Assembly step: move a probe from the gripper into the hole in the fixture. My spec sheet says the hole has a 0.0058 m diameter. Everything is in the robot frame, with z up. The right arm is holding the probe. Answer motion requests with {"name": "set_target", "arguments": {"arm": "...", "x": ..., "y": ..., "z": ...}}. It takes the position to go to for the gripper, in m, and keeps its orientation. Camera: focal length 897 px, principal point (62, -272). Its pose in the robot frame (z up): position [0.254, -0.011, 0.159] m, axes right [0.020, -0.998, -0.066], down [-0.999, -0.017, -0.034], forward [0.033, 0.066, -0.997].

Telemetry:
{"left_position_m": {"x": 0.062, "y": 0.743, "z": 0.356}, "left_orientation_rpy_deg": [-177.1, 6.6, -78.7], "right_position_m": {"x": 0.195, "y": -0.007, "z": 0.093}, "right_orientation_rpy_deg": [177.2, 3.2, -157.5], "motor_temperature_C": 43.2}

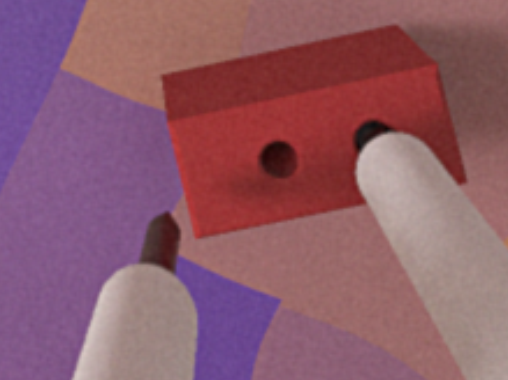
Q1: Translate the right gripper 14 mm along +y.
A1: {"name": "set_target", "arguments": {"arm": "right", "x": 0.195, "y": 0.007, "z": 0.093}}

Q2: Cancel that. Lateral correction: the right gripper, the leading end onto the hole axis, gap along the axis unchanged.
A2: {"name": "set_target", "arguments": {"arm": "right", "x": 0.200, "y": -0.025, "z": 0.093}}

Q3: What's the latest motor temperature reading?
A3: 43.2 C
